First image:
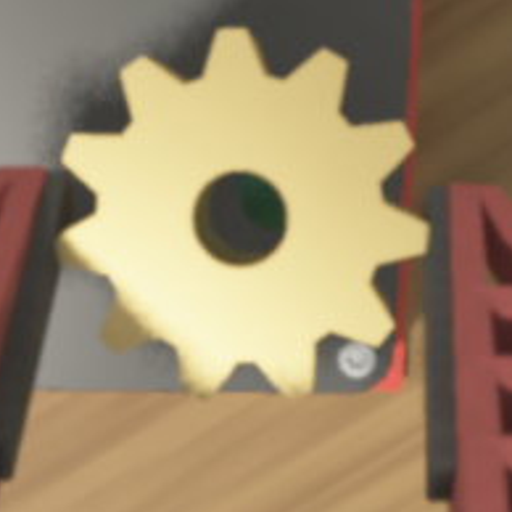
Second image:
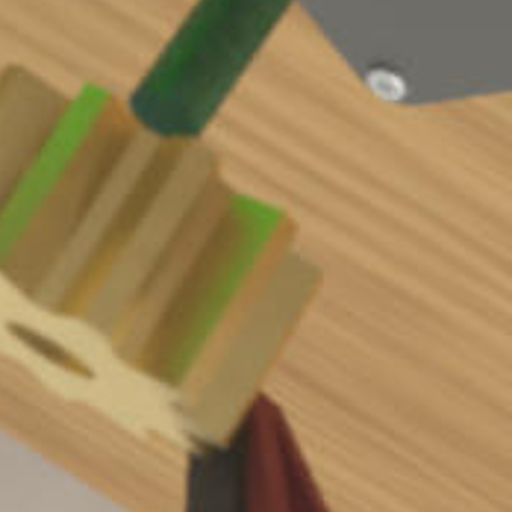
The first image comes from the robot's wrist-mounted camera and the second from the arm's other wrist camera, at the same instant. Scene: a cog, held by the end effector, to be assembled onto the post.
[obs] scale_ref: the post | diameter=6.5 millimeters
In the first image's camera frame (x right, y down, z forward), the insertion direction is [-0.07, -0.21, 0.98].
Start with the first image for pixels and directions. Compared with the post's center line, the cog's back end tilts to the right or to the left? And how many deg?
left, 6°
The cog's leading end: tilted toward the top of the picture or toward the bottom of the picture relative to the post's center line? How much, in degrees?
down, 7°
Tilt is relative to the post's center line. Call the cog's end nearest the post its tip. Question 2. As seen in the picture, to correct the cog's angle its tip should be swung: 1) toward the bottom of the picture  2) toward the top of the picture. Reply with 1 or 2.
2
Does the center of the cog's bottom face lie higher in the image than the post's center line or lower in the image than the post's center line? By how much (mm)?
lower, 0.2 mm
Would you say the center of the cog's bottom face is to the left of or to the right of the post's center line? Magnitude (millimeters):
left, 2.4 mm
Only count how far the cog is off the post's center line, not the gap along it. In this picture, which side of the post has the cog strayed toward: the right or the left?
It has strayed toward the left.
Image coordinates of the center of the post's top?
(274, 197)
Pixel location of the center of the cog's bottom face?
(251, 209)
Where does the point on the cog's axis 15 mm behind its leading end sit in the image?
(240, 218)
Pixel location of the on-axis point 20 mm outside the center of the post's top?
(287, 236)
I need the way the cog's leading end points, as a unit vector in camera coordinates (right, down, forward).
[0.04, -0.10, 0.99]
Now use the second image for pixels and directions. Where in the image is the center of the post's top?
(163, 118)
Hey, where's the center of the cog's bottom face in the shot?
(150, 188)
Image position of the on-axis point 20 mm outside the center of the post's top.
(26, 311)
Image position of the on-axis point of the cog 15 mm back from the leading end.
(51, 346)
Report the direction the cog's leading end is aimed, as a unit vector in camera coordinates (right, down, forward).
[0.51, -0.84, 0.20]
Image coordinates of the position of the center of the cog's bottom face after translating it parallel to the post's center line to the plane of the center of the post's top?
(183, 139)
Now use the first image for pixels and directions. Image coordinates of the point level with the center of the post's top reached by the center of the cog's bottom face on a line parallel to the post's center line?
(249, 200)
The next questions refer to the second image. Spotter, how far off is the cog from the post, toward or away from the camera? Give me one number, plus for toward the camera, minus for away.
-0.8 mm
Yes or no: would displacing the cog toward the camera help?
Yes
